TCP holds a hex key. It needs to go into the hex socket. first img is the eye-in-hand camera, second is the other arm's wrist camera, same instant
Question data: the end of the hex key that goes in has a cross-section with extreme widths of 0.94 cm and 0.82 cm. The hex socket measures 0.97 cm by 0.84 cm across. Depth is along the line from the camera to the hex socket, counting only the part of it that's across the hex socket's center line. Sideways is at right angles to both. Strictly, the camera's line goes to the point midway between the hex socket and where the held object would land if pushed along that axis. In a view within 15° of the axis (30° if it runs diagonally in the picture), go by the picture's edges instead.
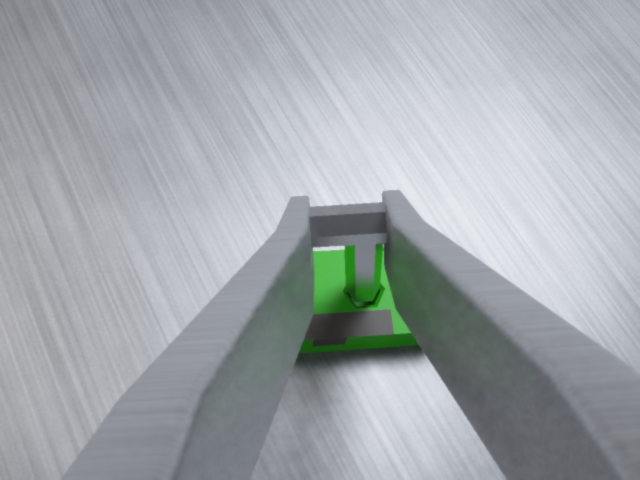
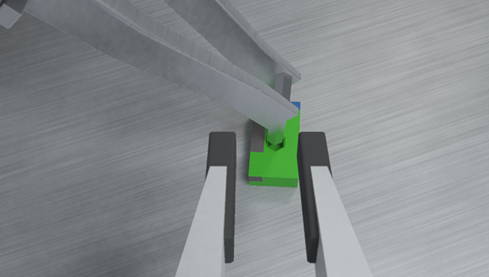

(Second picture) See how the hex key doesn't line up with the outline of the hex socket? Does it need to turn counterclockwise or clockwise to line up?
counterclockwise
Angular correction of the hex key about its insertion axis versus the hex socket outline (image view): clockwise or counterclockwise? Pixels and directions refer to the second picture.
counterclockwise
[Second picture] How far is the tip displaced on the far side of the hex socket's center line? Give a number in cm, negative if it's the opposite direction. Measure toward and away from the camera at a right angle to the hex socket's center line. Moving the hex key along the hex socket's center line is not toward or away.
0.08
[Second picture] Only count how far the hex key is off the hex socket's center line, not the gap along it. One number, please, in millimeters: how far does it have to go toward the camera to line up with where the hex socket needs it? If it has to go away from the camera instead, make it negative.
+0.8 mm
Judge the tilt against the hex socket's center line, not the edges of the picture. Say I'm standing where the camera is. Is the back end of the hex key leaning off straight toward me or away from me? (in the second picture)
Away
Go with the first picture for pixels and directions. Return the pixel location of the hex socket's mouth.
[364, 290]
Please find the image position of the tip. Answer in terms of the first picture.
[362, 288]
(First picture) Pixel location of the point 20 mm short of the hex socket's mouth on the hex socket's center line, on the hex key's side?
[374, 261]
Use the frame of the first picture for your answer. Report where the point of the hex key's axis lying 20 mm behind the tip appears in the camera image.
[363, 254]
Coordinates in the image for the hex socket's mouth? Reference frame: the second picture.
[275, 141]
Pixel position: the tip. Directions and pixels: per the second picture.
[274, 138]
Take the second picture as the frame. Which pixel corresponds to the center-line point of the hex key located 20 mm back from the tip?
[278, 116]
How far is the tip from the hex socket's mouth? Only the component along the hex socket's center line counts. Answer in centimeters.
0.26 cm
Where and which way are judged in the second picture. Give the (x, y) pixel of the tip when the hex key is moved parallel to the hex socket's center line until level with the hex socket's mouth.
[274, 140]
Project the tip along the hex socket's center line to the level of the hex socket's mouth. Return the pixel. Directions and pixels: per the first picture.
[361, 292]
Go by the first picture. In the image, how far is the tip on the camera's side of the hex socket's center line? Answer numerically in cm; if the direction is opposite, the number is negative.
0.08
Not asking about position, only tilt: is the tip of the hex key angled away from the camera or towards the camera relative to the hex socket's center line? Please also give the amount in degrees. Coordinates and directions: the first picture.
1° towards
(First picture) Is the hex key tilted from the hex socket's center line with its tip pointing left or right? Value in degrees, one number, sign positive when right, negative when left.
8
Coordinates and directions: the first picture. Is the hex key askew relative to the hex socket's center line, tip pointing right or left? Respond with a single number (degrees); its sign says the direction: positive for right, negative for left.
8
